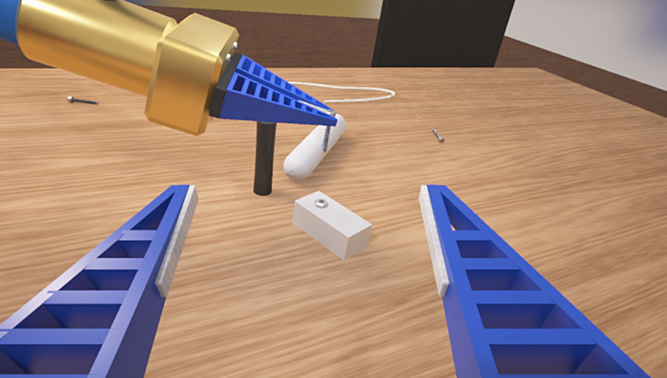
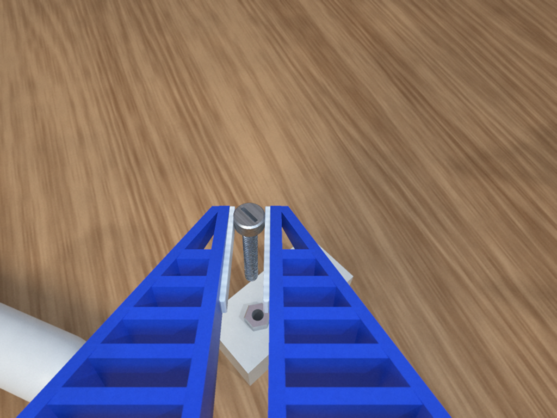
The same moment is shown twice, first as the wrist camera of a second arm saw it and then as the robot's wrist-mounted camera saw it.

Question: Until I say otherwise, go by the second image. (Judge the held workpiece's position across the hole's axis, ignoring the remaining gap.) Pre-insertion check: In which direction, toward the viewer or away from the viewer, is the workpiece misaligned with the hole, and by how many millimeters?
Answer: Toward the viewer, 3 mm
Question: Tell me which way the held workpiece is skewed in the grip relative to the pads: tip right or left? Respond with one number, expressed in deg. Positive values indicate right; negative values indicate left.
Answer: -2
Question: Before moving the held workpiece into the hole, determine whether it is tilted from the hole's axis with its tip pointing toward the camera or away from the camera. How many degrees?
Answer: Toward, 2°
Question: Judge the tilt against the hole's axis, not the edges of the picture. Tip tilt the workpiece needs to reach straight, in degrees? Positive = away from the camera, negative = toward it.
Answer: +2°
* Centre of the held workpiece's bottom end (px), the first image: (323, 151)
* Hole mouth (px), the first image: (321, 201)
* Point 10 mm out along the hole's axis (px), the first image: (323, 190)
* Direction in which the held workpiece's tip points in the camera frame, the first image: [-0.17, 0.84, 0.51]
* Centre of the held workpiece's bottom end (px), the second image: (251, 275)
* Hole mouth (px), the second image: (257, 314)
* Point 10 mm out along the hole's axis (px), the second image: (257, 305)
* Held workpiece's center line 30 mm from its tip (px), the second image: (249, 217)
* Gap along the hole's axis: 43 mm
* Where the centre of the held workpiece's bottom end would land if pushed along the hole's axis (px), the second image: (255, 324)
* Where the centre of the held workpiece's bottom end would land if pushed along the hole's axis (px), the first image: (317, 200)
